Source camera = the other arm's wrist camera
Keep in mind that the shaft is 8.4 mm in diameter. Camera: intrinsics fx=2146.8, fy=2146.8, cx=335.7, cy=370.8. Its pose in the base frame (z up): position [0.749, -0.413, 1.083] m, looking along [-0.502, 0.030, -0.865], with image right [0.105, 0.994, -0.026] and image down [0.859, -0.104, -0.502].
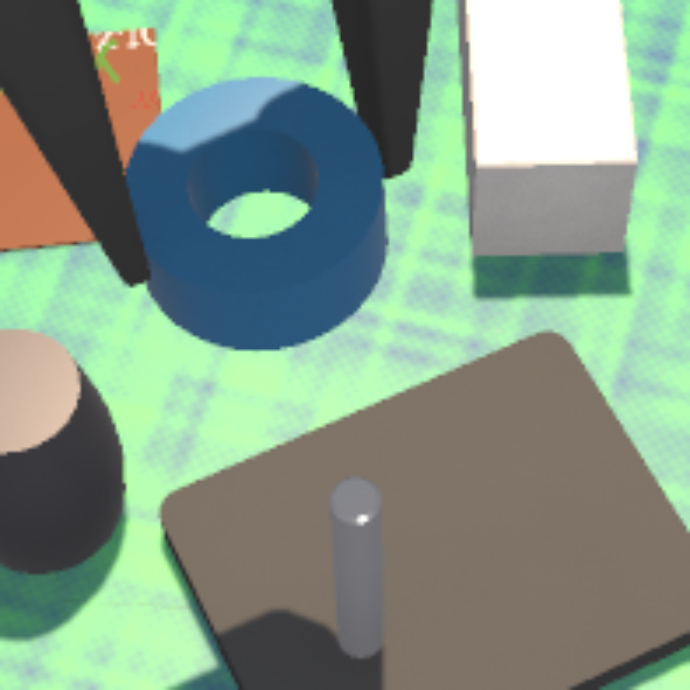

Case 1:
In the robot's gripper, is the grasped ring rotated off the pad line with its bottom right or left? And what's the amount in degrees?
Right, 2.2 degrees
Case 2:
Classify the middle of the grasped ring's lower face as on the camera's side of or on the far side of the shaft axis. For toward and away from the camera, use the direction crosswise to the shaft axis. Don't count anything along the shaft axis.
Camera's side
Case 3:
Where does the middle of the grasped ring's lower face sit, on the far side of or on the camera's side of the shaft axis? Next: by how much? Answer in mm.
Camera's side, 3.1 mm
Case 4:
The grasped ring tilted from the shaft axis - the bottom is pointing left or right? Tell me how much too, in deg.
Right, 2.1 degrees
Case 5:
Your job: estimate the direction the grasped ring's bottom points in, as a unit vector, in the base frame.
[-0.01, 0.04, -1.00]
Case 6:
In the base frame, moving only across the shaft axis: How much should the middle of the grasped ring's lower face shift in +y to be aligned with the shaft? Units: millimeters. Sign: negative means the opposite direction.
+10.4
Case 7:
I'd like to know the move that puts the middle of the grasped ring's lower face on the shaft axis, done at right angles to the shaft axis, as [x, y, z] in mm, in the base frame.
[-2.7, 10.4, 0.0]
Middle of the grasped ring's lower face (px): [263, 243]
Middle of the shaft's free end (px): [355, 497]
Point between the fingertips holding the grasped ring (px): [261, 217]
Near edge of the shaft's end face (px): [356, 517]
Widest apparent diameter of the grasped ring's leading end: 249 px
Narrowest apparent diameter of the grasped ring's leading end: 208 px
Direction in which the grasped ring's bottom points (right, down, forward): [0.06, 0.49, 0.87]
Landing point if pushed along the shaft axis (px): [291, 520]
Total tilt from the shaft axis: 2.2 degrees
